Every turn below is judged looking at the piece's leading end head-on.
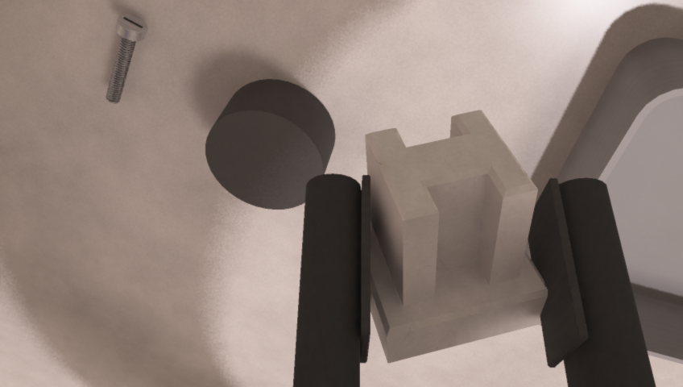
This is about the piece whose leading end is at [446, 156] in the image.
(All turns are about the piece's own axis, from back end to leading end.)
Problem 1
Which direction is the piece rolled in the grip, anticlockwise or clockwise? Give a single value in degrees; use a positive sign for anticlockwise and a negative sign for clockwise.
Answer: 15

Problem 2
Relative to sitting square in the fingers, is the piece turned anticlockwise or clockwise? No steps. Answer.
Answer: anticlockwise
